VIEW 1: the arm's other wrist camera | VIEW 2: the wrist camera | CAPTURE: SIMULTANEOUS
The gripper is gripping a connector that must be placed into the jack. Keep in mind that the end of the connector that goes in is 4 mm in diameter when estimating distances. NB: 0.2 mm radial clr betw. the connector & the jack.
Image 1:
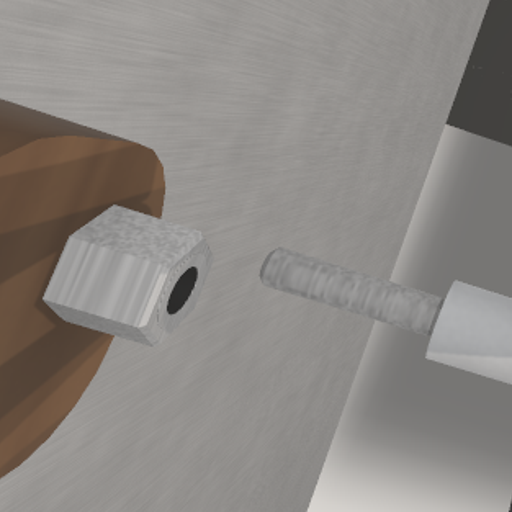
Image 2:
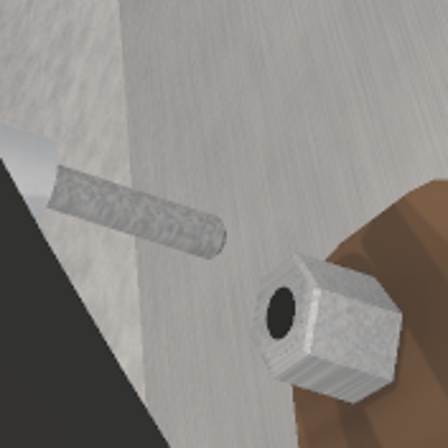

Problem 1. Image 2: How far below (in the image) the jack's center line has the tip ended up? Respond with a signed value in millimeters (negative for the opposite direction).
-4
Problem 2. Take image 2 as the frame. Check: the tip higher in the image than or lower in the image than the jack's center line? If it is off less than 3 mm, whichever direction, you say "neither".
Higher
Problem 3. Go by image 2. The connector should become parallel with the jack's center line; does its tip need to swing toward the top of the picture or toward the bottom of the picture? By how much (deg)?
0°
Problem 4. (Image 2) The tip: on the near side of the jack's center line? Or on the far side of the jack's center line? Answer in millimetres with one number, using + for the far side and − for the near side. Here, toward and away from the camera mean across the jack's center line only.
6
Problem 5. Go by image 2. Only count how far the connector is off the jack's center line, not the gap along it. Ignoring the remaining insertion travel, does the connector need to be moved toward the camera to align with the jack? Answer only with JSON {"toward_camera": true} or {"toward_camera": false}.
{"toward_camera": true}
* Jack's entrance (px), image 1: (182, 290)
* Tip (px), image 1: (267, 264)
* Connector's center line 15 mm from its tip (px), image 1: (412, 309)
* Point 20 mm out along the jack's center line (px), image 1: (399, 356)
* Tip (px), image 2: (218, 239)
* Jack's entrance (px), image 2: (280, 313)
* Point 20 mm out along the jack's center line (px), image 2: (69, 246)
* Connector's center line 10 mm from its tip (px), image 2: (119, 207)
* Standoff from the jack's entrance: 4 mm
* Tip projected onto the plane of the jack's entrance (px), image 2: (255, 251)
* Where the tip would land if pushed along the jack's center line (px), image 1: (229, 252)
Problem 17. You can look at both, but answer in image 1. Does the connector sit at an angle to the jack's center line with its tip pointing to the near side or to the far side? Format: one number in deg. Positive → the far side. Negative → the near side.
0
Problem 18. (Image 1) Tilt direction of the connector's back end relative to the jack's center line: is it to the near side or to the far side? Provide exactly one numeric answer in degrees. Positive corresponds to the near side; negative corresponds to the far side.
0
